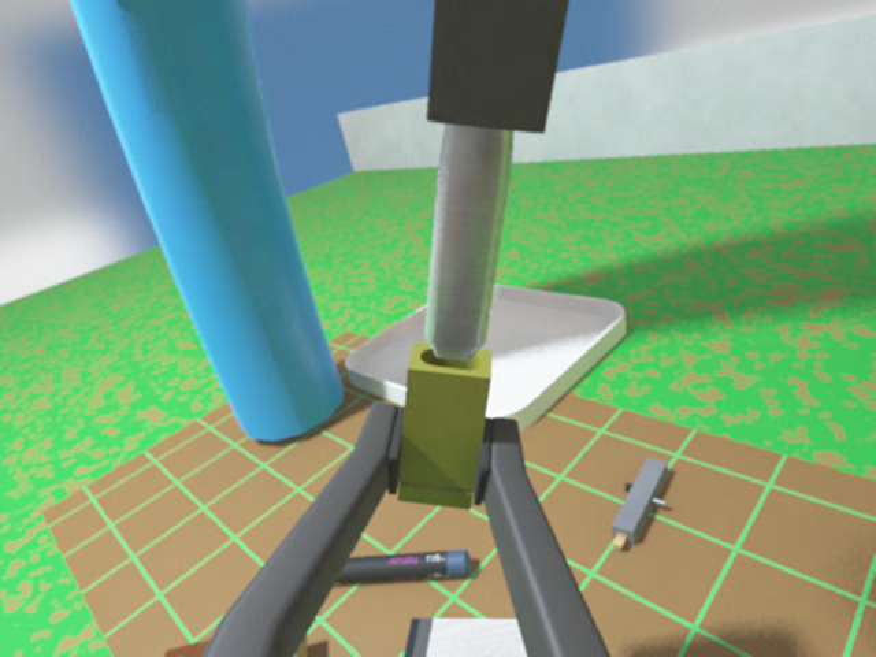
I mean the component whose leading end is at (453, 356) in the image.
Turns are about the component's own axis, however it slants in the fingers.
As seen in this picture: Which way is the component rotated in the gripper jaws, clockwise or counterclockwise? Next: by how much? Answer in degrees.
0°
